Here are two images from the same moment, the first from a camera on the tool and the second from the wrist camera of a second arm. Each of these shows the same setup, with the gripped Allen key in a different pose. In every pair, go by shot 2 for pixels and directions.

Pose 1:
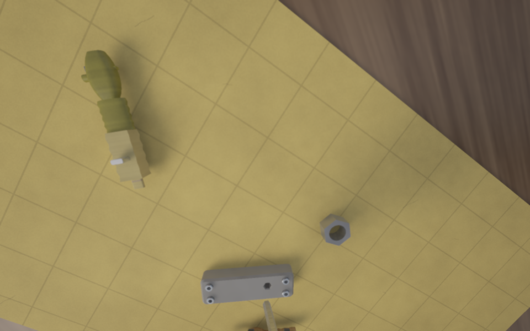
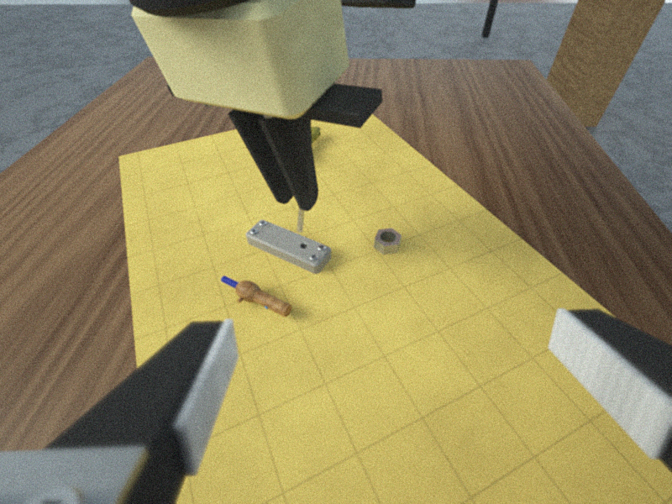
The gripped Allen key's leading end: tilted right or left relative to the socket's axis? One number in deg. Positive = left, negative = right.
10
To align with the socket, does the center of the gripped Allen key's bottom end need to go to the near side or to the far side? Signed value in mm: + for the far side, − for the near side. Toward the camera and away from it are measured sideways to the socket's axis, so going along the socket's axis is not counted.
-1
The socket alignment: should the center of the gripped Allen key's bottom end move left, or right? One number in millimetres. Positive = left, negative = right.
-1
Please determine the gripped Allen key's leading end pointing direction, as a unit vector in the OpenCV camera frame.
[-0.14, 0.74, 0.66]

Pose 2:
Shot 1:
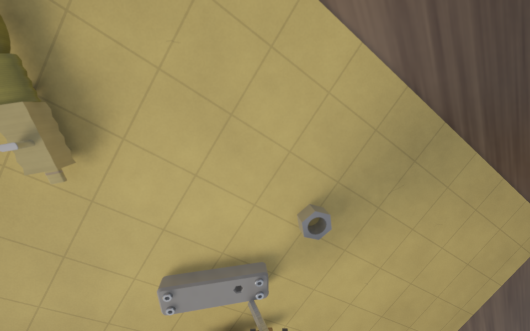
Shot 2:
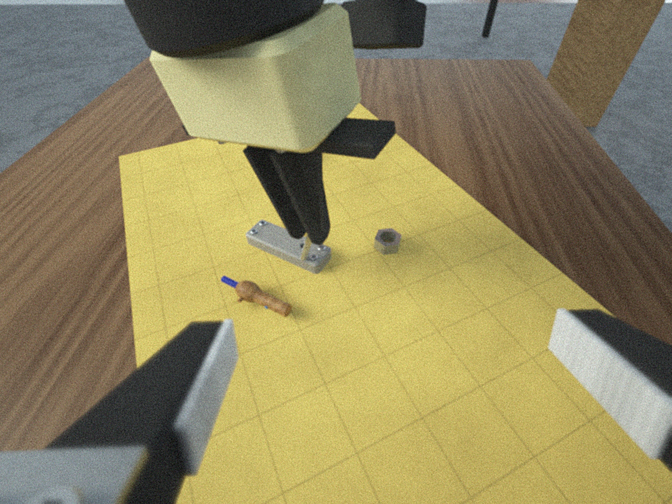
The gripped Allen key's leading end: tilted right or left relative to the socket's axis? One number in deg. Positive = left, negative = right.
16
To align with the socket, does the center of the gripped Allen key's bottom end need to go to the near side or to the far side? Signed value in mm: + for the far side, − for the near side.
12
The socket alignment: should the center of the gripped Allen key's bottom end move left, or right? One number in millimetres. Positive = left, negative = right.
-2
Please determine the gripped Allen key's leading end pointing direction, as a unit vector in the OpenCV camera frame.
[-0.27, 0.63, 0.73]

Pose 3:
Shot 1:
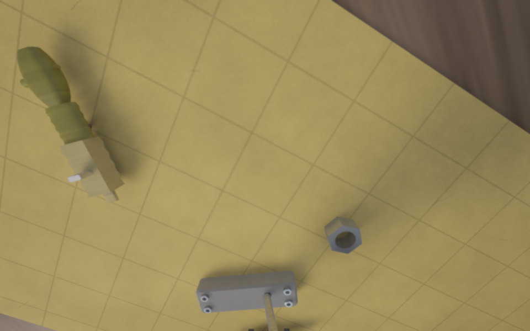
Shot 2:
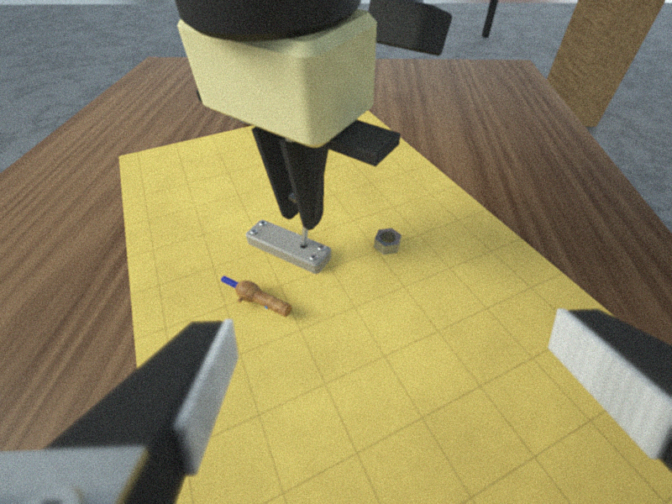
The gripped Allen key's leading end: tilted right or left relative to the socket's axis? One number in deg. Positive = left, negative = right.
8
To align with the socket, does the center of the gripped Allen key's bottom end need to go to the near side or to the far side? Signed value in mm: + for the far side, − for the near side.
-1
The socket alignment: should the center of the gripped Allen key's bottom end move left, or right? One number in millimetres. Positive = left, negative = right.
0
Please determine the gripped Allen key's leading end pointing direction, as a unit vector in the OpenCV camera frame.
[-0.13, 0.60, 0.79]

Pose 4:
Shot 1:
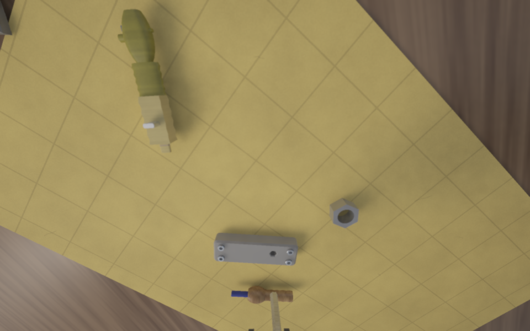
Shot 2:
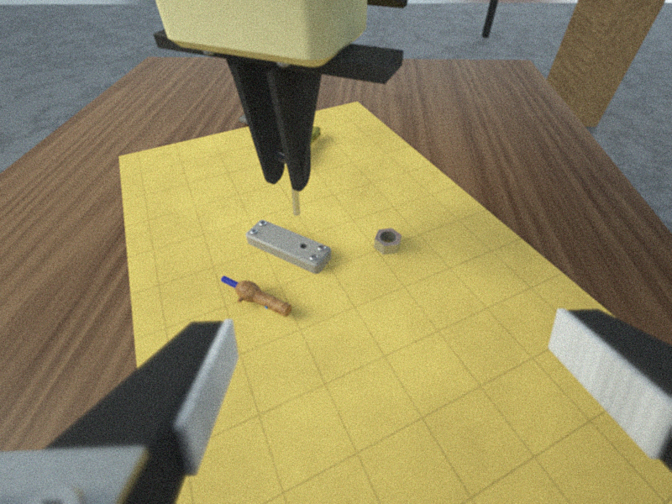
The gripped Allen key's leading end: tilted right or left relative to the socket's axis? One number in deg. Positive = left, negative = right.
3
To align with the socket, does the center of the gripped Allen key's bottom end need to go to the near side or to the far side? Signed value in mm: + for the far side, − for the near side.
1
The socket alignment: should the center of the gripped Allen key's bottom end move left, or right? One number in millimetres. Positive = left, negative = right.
-2
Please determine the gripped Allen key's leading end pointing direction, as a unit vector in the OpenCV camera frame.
[-0.03, 0.67, 0.74]
